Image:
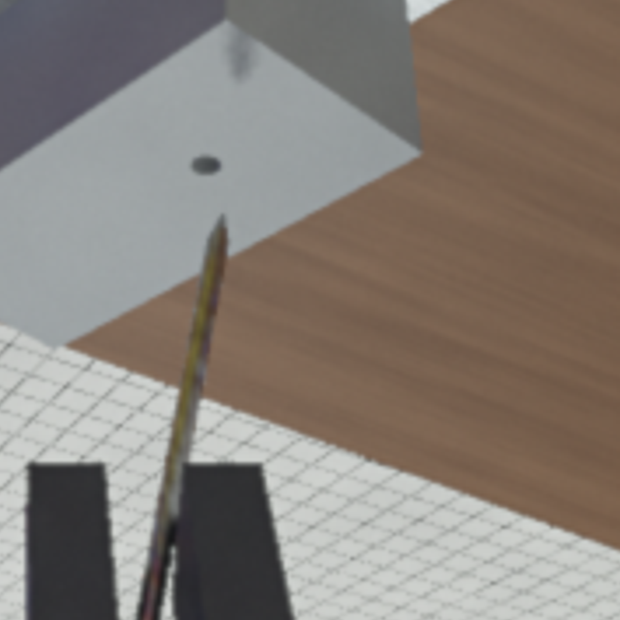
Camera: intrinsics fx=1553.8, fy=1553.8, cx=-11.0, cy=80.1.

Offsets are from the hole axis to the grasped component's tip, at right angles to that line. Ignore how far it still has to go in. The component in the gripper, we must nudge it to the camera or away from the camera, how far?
Away from the camera, 6.1 mm.

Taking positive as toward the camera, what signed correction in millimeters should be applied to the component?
-6.1 mm

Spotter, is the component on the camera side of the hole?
Yes

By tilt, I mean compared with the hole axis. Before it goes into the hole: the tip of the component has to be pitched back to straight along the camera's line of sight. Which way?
Away from the lens

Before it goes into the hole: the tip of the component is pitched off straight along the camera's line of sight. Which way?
Toward the lens

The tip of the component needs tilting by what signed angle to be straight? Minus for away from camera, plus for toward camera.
-4°

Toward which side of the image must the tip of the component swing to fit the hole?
Left

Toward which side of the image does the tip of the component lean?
Right

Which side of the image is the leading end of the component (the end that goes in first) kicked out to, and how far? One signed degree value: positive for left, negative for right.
-9°

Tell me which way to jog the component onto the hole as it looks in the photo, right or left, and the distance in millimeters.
Left, 1.9 millimeters

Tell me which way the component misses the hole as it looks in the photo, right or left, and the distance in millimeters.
Right, 1.9 millimeters
